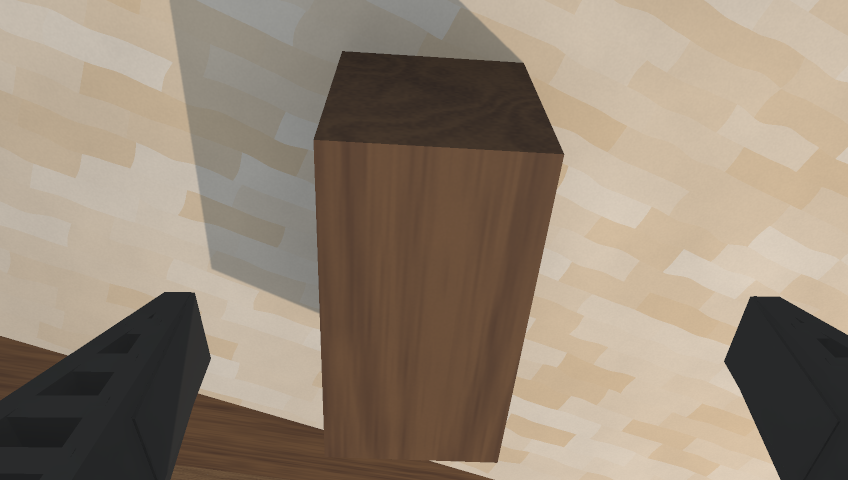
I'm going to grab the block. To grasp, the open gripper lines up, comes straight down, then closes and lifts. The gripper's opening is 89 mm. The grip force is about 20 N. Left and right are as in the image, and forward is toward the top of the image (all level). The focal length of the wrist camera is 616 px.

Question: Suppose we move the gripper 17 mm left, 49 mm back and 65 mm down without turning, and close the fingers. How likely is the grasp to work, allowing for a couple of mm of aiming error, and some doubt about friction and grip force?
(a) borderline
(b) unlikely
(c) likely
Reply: c

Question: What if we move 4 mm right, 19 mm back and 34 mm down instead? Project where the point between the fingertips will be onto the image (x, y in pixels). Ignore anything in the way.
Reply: (473, 291)

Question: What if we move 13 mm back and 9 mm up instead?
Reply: (472, 423)
